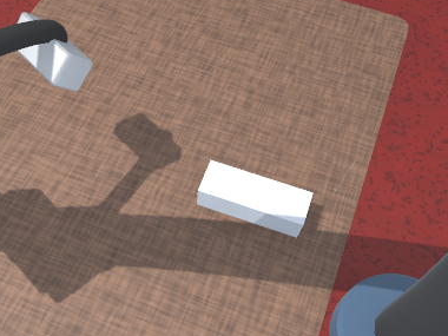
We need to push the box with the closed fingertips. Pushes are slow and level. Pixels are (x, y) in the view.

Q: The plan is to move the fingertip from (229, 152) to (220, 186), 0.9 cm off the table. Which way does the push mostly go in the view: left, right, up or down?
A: down

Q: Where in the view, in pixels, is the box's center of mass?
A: (253, 198)

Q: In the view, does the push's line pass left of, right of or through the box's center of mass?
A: Left of it

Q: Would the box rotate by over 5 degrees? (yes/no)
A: yes
